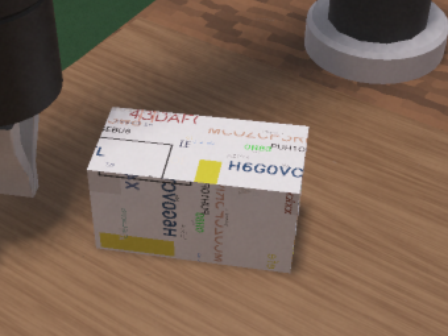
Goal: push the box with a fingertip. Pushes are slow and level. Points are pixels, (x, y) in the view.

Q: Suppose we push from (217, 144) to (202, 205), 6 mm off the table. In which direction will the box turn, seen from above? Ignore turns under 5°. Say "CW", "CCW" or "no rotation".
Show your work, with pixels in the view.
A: In the view, it goes mostly down.
The center of mass is at (199, 188). Projected to the push's height, it's at (199, 218).
The push's line passes through the center of mass.
Pushing down, through the center of mass, slides it with almost no turn.
Answer: no rotation
